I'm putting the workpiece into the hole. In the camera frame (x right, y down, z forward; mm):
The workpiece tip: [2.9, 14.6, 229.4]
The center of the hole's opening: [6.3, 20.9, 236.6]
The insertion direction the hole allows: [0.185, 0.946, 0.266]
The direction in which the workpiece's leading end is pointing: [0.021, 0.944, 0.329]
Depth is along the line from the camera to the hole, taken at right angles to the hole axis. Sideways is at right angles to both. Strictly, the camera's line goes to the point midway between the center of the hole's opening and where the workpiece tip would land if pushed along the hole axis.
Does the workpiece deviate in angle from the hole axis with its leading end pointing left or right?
Left
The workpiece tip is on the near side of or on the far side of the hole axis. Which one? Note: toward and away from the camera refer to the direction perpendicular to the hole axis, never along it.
Near side
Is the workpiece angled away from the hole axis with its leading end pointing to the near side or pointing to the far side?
Far side
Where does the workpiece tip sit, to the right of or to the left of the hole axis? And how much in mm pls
Left, 2.1 mm
